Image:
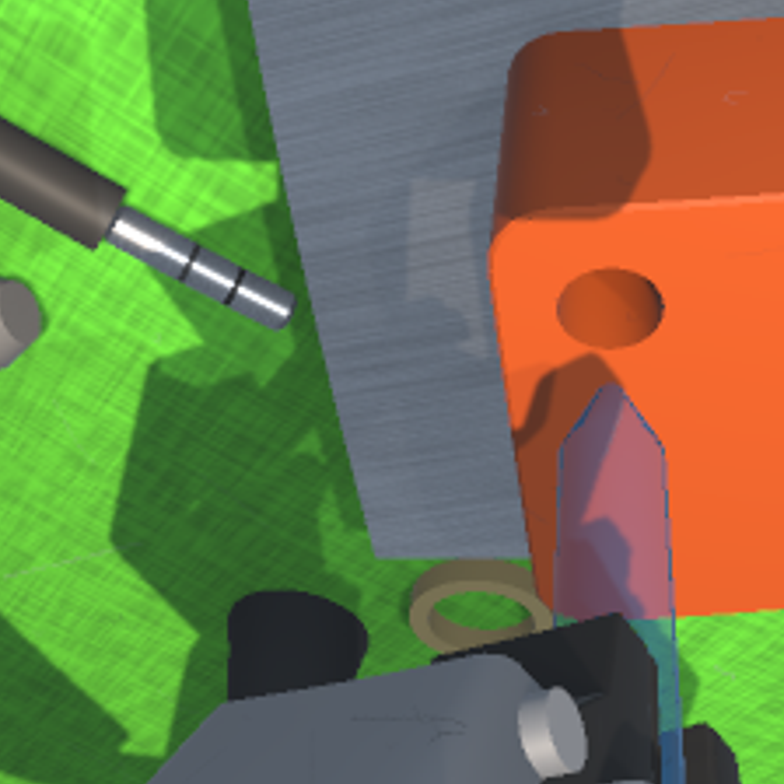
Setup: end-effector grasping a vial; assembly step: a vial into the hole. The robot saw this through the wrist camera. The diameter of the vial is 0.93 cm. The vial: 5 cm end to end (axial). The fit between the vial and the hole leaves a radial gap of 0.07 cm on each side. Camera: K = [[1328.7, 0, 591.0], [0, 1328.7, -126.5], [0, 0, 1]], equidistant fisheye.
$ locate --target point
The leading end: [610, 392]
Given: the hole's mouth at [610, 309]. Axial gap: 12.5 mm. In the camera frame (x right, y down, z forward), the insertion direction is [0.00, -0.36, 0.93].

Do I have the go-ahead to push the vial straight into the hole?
Yes. It's lined up and straight, so push it straight in.
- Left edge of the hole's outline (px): [556, 310]
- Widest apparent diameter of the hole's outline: 107 px
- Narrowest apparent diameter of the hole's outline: 80 px
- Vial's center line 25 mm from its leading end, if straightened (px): [614, 605]
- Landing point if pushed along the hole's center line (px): [608, 307]
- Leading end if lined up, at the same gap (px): [612, 394]
